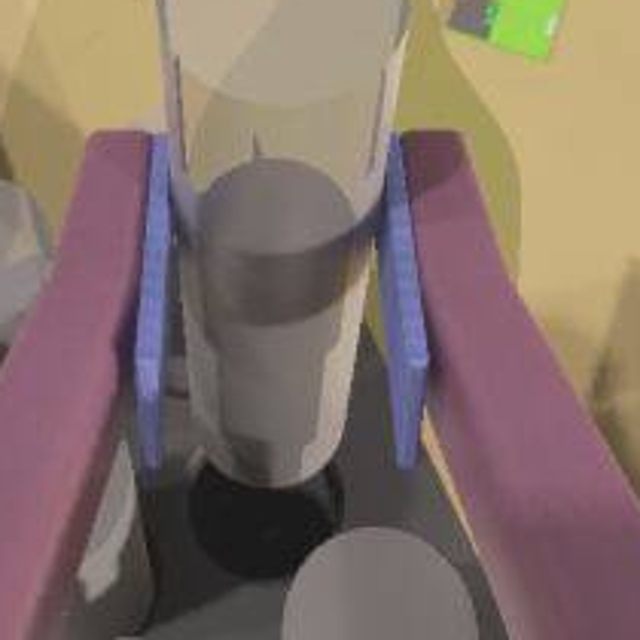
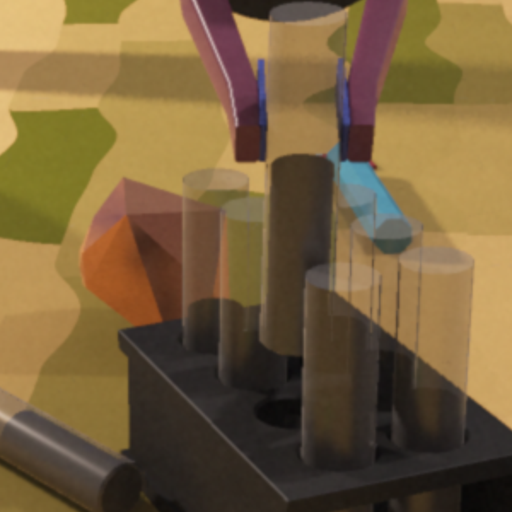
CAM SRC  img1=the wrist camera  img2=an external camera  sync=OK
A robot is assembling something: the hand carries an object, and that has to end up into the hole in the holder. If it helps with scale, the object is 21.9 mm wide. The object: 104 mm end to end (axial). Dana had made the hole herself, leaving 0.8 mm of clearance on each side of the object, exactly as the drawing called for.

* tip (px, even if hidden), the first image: (268, 411)
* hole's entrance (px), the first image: (262, 498)
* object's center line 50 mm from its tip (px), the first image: (273, 263)
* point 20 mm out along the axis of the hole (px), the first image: (265, 462)
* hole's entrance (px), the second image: (293, 411)
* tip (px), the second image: (295, 341)
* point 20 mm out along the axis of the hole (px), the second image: (295, 353)
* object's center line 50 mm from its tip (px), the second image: (301, 190)
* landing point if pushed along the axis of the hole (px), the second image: (294, 418)
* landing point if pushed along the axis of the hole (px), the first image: (264, 462)
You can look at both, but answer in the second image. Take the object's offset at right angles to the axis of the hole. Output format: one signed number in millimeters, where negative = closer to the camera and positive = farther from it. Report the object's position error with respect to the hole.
-5.4
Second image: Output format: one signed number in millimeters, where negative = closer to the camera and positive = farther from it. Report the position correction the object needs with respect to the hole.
5.4
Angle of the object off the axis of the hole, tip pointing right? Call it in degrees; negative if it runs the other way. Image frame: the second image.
-1
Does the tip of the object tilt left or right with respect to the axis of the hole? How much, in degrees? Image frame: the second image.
left, 1 degree
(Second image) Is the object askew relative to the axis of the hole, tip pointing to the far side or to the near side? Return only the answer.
far side
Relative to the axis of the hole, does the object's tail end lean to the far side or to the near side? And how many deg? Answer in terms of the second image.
near side, 2 degrees
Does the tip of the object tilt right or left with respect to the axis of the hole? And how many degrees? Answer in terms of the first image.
right, 1 degree
